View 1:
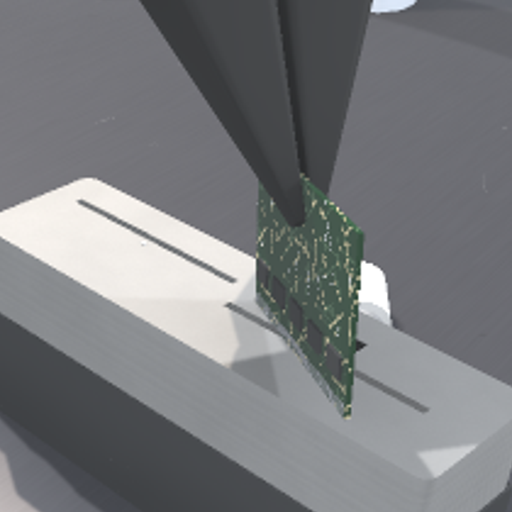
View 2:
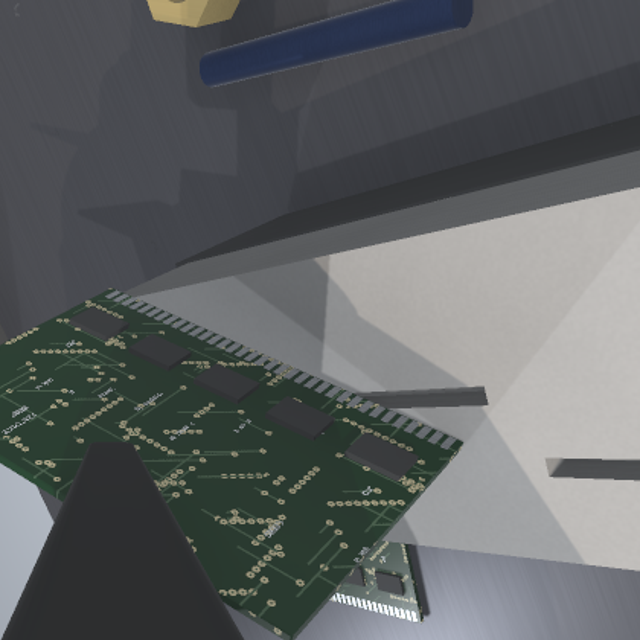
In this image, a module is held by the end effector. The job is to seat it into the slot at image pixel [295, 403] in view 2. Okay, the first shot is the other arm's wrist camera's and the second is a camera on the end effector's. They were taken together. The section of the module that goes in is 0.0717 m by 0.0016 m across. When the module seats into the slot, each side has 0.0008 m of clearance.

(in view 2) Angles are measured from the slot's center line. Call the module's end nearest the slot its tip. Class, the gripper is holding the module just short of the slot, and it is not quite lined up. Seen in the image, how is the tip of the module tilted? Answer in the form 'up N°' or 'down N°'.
up 4°
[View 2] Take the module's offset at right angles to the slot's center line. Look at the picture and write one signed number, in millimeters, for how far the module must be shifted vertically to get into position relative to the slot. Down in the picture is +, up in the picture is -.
+9.5 mm
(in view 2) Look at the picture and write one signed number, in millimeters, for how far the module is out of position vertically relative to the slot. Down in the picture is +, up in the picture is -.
-9.5 mm
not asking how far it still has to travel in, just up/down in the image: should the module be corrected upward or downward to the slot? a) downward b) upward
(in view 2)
a
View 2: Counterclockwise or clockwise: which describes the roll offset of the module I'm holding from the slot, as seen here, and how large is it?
Clockwise, 31°.
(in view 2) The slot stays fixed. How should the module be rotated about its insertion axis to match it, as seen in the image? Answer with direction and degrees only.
counterclockwise 31 degrees
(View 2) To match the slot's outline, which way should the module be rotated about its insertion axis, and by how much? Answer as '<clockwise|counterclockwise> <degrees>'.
counterclockwise 31
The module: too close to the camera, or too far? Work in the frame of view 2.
Too close
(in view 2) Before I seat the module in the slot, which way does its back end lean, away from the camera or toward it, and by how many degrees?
Toward the camera, by 6 degrees.
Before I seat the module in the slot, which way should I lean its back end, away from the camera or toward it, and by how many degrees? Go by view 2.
Away from the camera, by 6 degrees.
